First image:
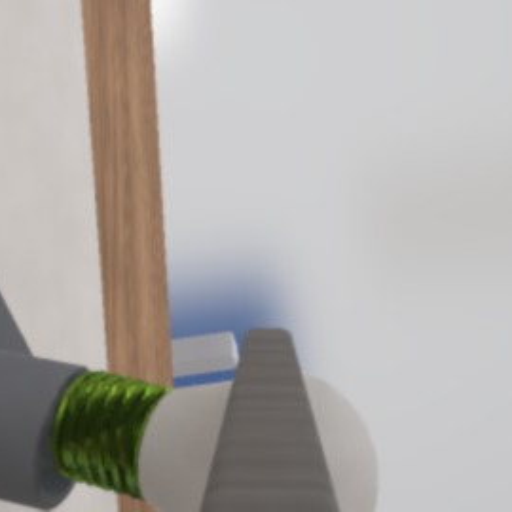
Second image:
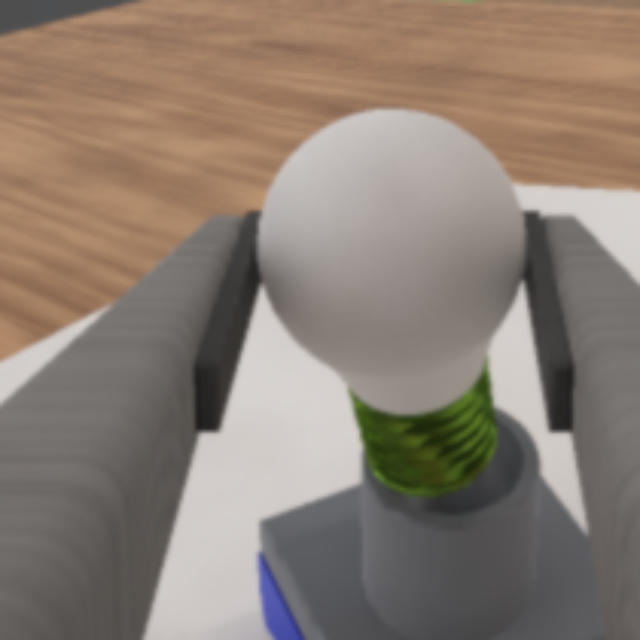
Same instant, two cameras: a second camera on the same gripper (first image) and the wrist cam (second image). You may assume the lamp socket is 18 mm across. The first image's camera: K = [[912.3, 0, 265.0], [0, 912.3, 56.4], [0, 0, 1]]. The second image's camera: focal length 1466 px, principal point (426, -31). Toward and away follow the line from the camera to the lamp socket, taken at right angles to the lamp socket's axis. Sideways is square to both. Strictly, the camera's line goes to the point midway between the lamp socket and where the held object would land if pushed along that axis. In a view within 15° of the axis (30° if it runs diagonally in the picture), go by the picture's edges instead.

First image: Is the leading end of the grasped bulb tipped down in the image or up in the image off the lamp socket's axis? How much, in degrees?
2 degrees up
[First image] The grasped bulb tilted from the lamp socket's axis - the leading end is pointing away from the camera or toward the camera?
away
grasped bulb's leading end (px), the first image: (81, 422)
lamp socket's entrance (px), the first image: (68, 436)
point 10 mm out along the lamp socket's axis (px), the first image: (126, 449)
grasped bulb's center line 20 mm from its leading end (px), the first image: (187, 450)
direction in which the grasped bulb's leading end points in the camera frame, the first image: [-0.89, -0.02, 0.46]
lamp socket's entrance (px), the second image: (450, 457)
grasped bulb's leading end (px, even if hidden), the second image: (431, 440)
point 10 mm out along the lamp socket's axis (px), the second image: (451, 394)
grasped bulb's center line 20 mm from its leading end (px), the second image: (410, 335)
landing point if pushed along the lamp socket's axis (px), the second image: (431, 451)
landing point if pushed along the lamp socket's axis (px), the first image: (71, 420)
